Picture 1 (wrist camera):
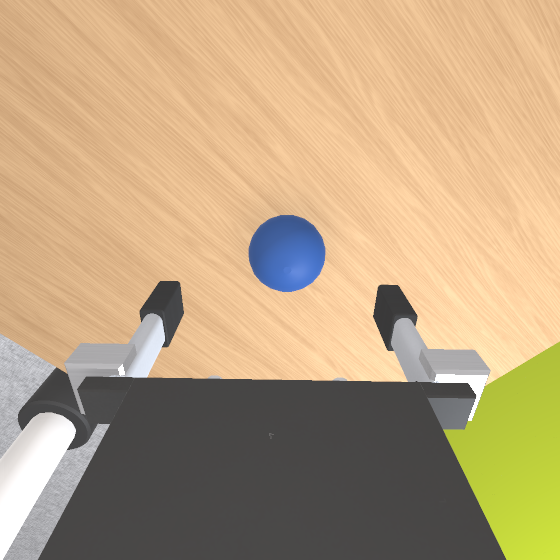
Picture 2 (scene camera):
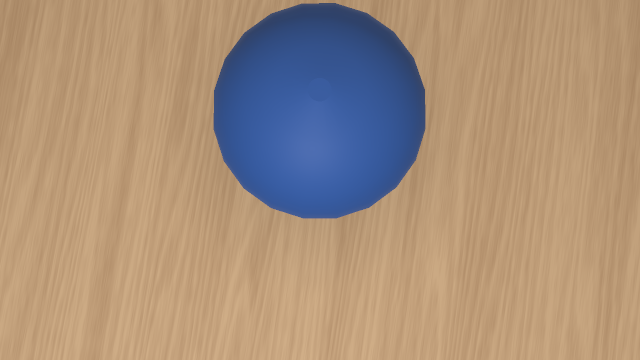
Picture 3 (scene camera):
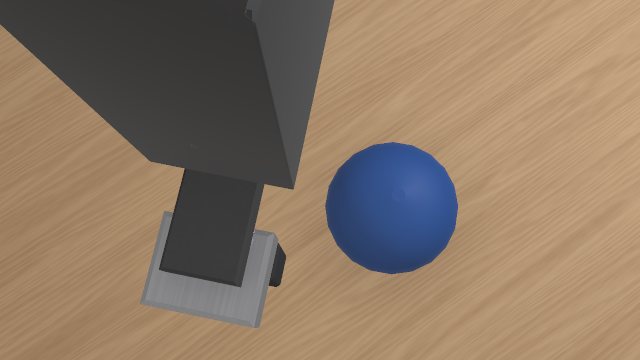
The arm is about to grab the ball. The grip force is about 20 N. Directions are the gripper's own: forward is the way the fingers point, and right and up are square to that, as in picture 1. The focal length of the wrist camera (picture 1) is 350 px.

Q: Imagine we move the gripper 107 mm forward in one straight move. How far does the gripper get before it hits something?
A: All the way
